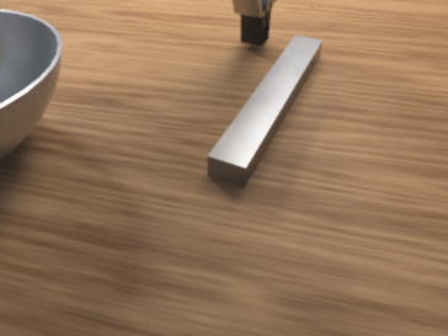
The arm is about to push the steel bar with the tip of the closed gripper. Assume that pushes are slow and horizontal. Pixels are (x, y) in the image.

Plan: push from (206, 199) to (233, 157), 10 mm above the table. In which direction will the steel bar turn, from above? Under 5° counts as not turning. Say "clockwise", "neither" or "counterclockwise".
neither
